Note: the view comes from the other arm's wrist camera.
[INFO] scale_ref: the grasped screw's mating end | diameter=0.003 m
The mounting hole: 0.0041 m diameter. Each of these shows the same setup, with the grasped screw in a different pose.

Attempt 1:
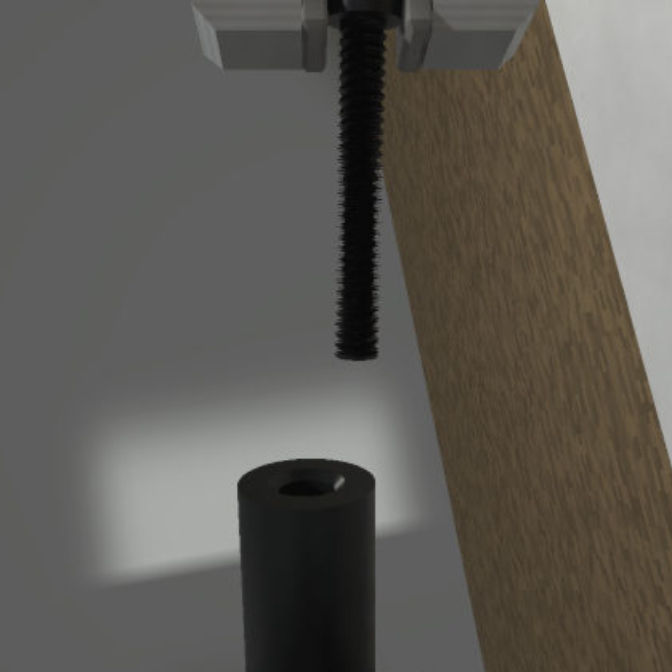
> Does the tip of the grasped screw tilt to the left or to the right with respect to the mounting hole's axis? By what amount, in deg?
Left, 2°
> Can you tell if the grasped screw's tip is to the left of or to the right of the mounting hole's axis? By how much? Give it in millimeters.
Right, 4 mm
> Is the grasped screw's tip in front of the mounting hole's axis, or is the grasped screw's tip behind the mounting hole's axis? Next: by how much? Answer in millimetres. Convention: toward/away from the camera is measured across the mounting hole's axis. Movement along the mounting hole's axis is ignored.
In front, 2 mm
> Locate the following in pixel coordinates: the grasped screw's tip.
x=356, y=357

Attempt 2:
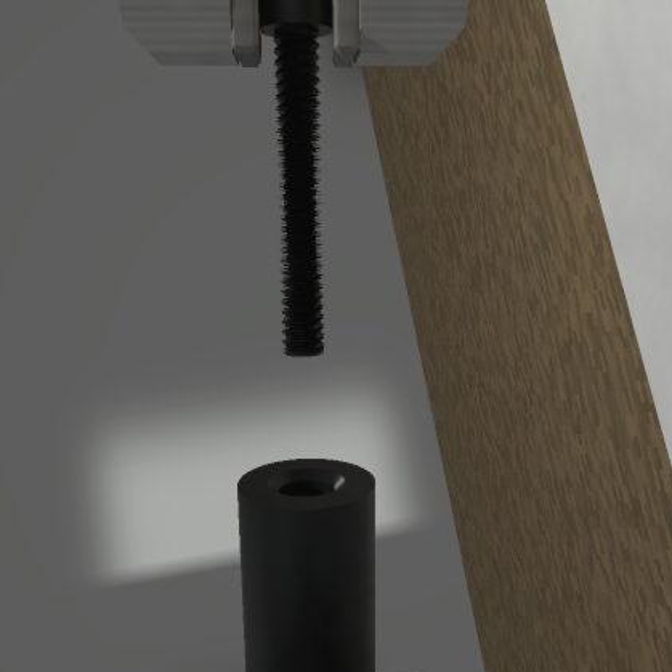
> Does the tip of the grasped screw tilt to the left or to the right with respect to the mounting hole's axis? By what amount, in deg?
0°
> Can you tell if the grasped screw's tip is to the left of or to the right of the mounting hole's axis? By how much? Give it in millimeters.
0 mm
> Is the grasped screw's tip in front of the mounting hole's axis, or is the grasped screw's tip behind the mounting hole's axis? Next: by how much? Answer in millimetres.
0 mm
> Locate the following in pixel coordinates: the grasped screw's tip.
x=303, y=353

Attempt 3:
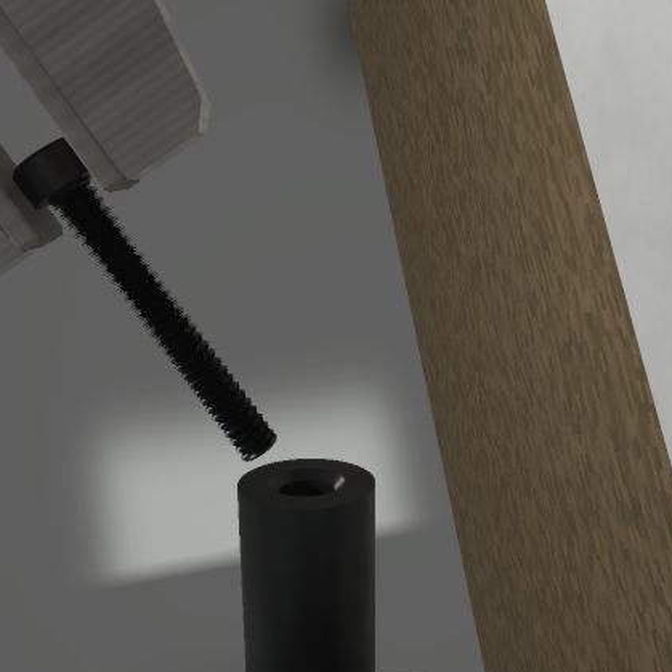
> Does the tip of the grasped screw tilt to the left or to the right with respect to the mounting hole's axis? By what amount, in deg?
Right, 32°
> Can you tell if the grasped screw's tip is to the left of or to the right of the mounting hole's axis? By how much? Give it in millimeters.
Left, 3 mm
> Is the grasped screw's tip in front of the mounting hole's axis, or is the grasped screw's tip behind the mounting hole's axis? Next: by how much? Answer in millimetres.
In front, 2 mm
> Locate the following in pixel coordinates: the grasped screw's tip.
x=260, y=448

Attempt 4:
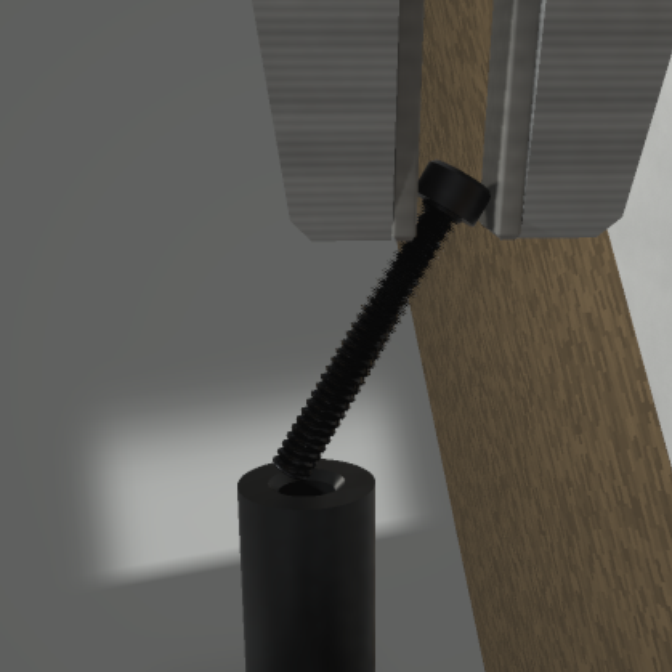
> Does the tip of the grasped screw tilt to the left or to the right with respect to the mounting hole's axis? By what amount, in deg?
Left, 30°
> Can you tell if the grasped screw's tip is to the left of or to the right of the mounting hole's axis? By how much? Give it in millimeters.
Left, 1 mm
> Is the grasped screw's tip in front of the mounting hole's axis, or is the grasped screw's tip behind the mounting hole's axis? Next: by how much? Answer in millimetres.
In front, 1 mm
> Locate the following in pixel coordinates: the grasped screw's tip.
x=289, y=469

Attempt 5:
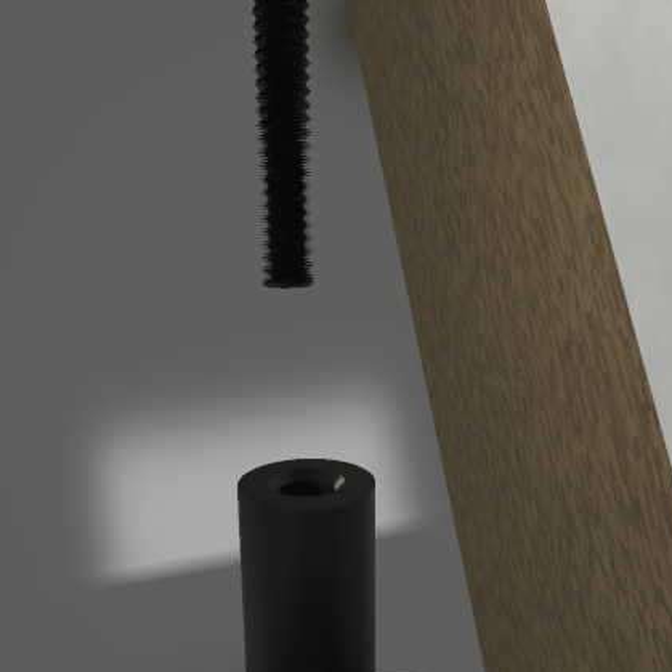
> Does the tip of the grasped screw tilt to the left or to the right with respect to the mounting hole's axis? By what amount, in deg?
0°
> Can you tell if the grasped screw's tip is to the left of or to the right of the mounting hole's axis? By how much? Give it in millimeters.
Left, 1 mm
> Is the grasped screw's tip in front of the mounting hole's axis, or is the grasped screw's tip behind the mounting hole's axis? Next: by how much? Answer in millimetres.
In front, 9 mm
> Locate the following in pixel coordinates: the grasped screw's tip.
x=288, y=285

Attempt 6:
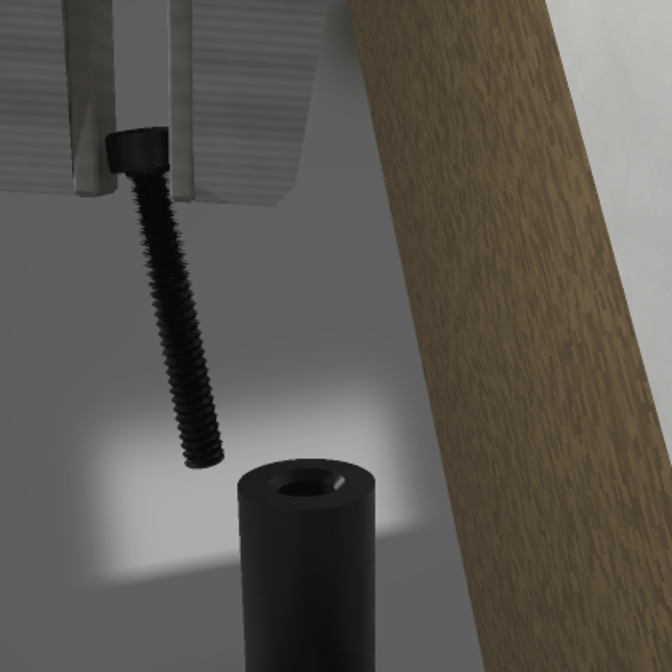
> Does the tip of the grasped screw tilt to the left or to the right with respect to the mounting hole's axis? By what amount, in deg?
Right, 7°
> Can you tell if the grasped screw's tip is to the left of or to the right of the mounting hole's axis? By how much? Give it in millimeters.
Left, 7 mm
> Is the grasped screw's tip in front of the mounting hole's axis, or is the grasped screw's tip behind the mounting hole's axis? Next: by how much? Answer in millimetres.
Behind, 2 mm
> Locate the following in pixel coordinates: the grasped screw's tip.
x=205, y=461

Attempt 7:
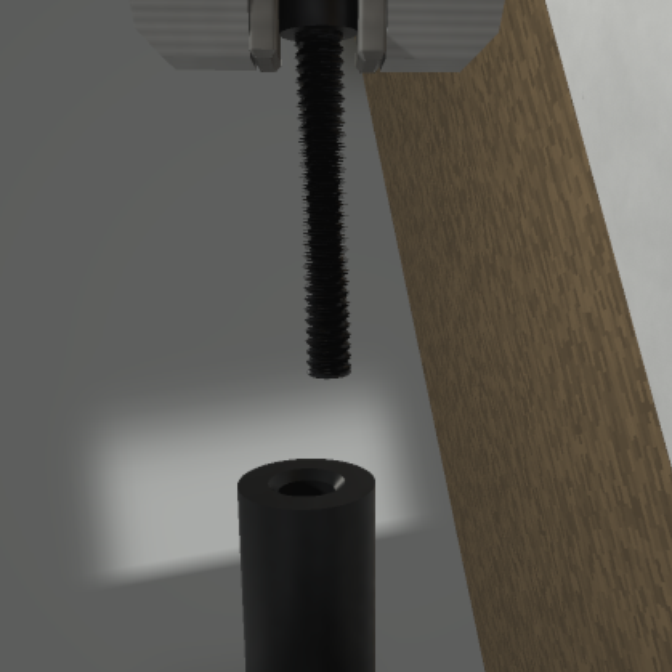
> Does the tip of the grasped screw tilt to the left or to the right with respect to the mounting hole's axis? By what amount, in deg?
Right, 1°
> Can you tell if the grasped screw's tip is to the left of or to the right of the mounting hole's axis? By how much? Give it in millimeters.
Right, 2 mm
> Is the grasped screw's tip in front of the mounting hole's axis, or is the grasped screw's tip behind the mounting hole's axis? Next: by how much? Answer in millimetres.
In front, 3 mm
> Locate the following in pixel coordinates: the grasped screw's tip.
x=329, y=374

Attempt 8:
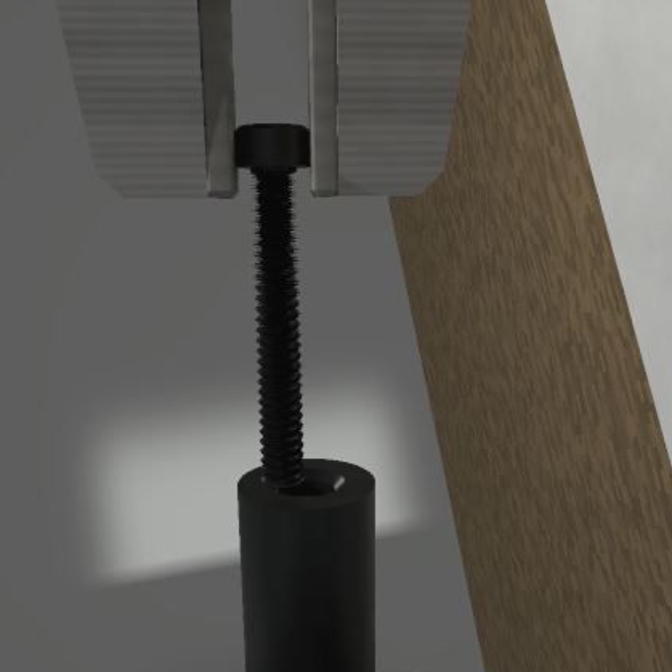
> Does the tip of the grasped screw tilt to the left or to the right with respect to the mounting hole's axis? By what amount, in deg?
0°
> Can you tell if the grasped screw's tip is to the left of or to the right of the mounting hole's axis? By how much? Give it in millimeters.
Left, 2 mm
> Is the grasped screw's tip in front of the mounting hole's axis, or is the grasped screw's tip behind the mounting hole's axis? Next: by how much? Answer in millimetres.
In front, 3 mm
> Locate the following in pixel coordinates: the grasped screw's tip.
x=283, y=481
